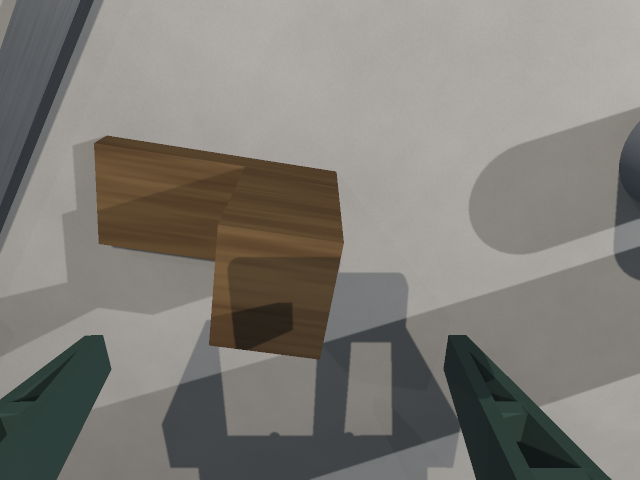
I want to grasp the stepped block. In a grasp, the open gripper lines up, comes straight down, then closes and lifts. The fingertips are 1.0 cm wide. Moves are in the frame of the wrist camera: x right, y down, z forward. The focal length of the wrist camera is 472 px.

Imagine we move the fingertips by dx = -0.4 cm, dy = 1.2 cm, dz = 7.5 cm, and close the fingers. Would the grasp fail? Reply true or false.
true

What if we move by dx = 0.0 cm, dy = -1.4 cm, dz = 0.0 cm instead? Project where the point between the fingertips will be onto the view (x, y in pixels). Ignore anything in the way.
(276, 290)

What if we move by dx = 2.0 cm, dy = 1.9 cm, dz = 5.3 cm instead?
(349, 371)

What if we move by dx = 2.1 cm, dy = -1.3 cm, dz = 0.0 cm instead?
(365, 295)

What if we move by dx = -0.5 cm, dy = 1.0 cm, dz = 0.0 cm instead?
(254, 394)

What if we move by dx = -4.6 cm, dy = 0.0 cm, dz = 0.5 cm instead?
(89, 347)

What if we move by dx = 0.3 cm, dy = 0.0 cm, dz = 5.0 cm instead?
(297, 317)
